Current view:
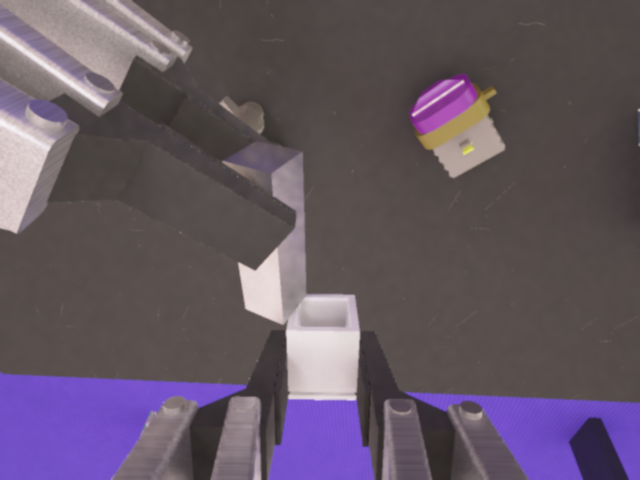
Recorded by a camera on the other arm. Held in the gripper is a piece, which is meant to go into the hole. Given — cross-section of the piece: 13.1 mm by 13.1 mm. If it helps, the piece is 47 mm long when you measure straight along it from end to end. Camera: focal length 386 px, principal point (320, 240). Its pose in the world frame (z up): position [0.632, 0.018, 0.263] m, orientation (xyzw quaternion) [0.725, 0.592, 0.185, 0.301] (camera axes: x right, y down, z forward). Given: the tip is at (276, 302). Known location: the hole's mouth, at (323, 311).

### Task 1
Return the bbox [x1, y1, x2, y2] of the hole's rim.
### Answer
[296, 298, 349, 325]
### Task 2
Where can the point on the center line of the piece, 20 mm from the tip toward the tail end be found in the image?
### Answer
(271, 249)
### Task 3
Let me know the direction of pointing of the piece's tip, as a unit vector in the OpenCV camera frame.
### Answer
[0.00, 0.80, 0.59]
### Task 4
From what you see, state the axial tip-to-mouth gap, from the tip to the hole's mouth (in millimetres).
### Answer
2.9 mm
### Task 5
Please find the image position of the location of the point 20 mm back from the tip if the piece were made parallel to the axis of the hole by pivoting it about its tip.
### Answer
(274, 240)
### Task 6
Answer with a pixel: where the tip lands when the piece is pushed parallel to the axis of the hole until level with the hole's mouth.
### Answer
(276, 310)
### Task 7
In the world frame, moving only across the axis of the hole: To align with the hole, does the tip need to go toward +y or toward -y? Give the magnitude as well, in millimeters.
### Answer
+y, 13.6 mm
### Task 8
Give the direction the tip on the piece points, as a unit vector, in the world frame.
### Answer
[0.97, -0.23, 0.08]
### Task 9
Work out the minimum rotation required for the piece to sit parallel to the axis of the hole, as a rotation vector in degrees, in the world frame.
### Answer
[-3, -14, 1]
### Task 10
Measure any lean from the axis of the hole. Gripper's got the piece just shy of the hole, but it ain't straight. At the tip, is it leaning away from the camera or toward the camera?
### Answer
Away
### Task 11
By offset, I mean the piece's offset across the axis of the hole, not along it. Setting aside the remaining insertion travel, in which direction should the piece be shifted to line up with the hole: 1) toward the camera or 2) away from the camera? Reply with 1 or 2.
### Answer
1
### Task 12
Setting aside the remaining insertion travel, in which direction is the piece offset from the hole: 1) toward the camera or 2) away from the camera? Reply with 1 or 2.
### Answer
2
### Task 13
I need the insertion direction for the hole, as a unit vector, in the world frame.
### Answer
[0.92, -0.20, 0.33]
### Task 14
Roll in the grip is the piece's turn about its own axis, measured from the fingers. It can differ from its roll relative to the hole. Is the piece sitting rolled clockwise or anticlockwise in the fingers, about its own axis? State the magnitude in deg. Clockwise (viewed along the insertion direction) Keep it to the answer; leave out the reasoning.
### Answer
Clockwise, 27 degrees
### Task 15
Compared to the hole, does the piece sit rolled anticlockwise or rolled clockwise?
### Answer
Clockwise
